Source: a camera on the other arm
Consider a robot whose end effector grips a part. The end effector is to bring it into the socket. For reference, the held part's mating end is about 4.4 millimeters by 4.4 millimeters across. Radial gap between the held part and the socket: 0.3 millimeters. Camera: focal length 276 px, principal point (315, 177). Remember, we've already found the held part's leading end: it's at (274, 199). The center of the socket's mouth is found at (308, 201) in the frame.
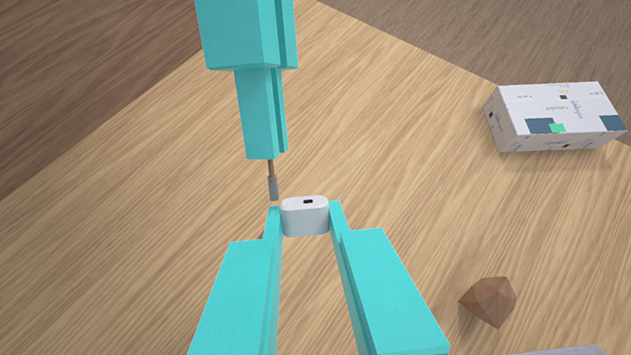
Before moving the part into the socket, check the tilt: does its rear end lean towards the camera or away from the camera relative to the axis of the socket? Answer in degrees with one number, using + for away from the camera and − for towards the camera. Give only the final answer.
4
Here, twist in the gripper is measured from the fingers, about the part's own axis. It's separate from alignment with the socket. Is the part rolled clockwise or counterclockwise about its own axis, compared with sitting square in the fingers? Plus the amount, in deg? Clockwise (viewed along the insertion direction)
Unclear from this view: somewhere between 31 degrees clockwise and 24 degrees counterclockwise. A closer look or another angle would help.
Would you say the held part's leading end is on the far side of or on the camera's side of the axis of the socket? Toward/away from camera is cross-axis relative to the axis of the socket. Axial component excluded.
far side
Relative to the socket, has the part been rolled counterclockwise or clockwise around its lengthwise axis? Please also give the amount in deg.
Unclear from this view: somewhere between 44 degrees clockwise and 10 degrees counterclockwise. A closer look or another angle would help.
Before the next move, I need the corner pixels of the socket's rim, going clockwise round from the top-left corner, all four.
(303, 199), (312, 199), (313, 202), (303, 203)
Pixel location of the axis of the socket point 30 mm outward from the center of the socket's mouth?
(303, 143)
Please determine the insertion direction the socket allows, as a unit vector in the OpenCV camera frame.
[0.07, 0.95, 0.32]
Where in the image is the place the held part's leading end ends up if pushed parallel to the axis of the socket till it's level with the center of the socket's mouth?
(275, 201)
